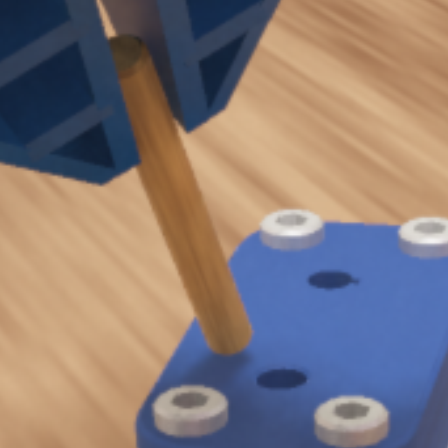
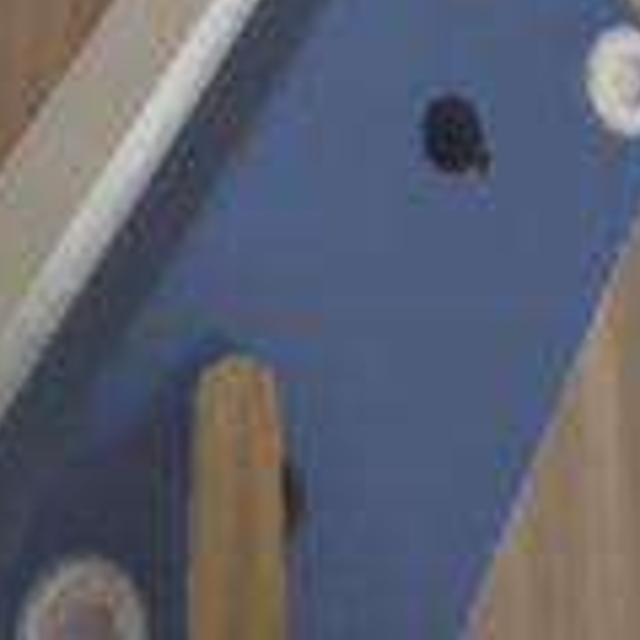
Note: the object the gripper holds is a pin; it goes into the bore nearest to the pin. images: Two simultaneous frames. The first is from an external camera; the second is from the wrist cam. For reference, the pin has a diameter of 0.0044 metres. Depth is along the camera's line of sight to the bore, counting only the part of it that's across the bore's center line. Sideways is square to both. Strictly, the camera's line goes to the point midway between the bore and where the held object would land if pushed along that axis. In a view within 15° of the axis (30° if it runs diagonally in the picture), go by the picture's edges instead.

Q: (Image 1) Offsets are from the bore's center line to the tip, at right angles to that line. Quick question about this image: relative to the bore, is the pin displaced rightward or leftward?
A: It's displaced leftward.
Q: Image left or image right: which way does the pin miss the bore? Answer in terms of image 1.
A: Image left
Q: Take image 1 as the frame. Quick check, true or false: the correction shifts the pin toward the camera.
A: True
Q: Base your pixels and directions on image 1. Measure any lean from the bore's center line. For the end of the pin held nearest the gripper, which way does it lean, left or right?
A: left
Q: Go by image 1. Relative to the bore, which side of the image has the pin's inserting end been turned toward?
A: Right
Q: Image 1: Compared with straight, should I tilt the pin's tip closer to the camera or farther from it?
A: Closer to the camera.
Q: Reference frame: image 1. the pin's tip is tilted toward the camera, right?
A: no
